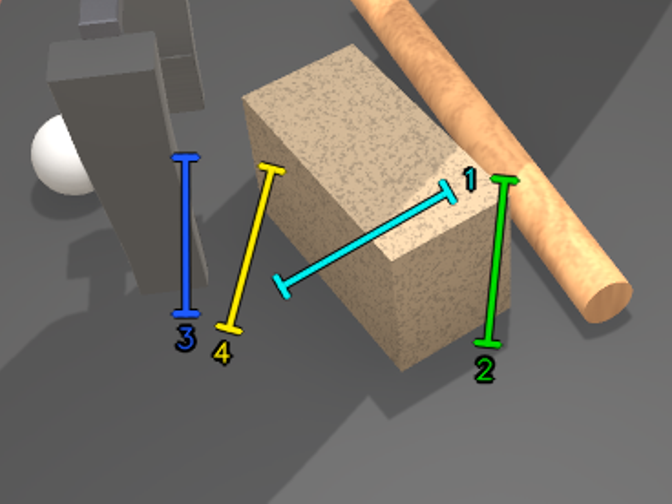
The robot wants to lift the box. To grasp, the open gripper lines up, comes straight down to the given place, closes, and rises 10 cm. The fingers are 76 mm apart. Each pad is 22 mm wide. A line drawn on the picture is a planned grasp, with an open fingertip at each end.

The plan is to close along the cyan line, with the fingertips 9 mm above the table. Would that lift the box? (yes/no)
yes
